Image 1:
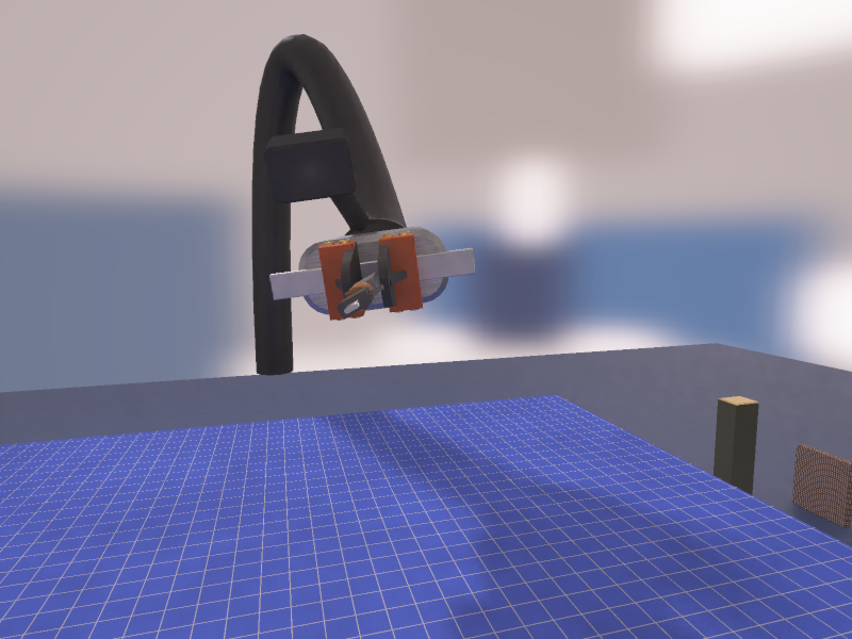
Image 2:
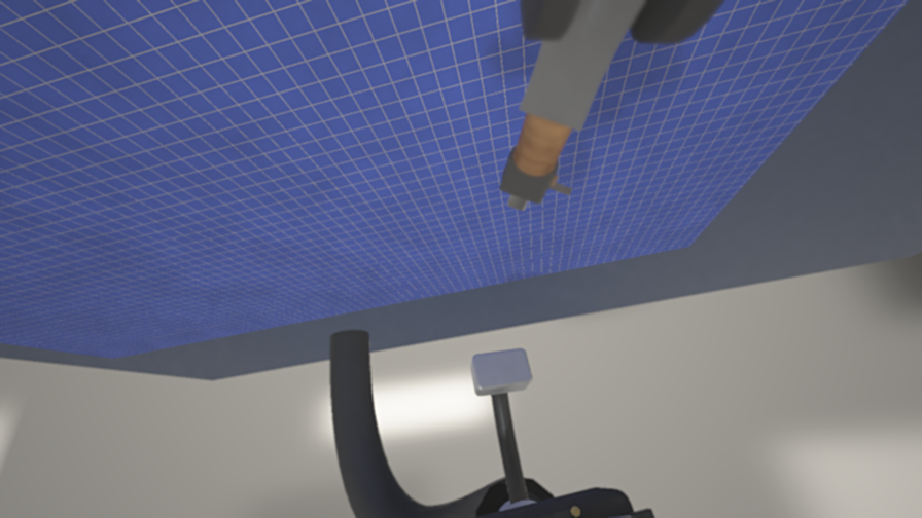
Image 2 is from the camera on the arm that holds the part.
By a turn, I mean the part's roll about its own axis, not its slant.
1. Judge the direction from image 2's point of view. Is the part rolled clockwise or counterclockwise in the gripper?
clockwise
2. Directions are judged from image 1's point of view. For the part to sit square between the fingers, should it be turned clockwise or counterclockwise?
clockwise
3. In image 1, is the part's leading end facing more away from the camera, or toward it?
toward
